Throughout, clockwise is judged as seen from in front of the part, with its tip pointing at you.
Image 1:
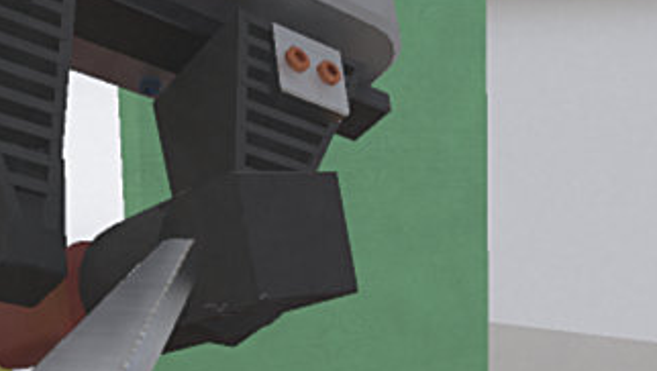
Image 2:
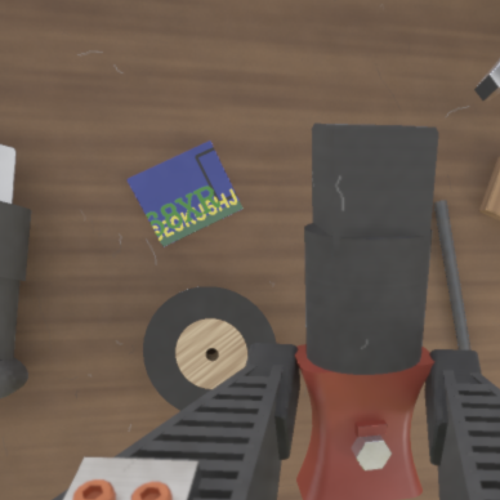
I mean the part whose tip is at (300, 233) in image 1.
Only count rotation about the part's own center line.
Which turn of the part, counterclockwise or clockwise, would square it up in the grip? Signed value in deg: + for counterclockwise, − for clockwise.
-17
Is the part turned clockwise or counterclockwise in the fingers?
Counterclockwise
